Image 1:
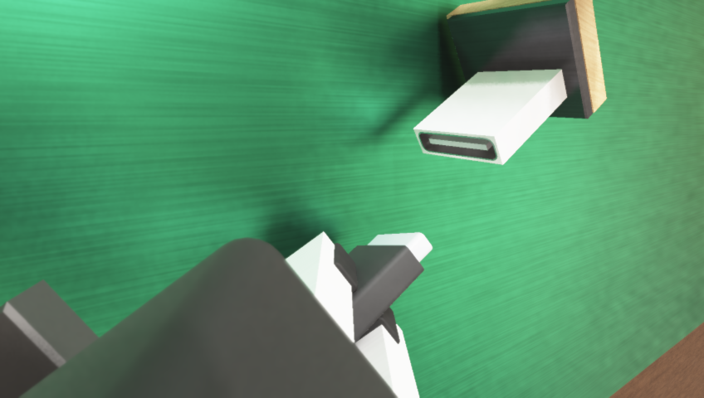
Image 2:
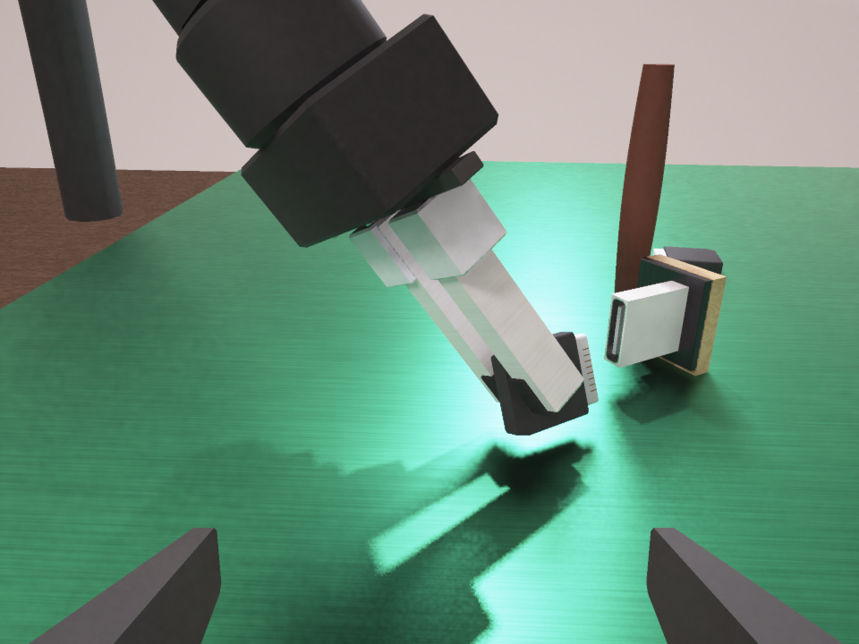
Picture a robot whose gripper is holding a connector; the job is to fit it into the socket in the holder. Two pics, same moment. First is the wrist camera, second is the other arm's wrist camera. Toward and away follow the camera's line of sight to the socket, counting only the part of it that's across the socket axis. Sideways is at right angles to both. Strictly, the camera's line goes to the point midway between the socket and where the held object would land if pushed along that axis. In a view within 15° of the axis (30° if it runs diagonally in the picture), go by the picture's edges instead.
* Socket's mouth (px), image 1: [455, 145]
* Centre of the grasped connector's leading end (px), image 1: [403, 241]
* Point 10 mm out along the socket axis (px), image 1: [437, 162]
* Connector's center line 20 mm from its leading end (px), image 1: [362, 280]
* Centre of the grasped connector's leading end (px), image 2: [588, 368]
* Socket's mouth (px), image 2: [615, 331]
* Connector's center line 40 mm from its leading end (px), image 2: [515, 391]
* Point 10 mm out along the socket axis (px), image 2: [600, 335]
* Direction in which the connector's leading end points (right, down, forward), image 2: [0.86, -0.22, 0.45]
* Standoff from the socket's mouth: 33 mm
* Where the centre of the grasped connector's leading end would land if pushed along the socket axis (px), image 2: [641, 352]
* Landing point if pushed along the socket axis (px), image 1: [459, 183]
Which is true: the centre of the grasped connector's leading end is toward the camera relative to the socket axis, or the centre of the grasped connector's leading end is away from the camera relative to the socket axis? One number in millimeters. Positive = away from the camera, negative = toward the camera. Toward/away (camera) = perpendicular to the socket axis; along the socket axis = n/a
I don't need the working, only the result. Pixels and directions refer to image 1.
15
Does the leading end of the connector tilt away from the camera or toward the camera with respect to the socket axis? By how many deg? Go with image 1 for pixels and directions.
Toward, 2°
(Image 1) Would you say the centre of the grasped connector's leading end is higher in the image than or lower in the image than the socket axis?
Lower
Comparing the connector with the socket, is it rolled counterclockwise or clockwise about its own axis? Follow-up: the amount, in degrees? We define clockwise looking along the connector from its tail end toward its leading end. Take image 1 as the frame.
Counterclockwise, 22°
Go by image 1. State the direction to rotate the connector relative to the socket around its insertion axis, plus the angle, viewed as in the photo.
clockwise, 22°
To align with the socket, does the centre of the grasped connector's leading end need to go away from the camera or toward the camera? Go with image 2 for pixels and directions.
Away
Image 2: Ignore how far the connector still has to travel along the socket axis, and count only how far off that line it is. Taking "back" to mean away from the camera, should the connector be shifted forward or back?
back
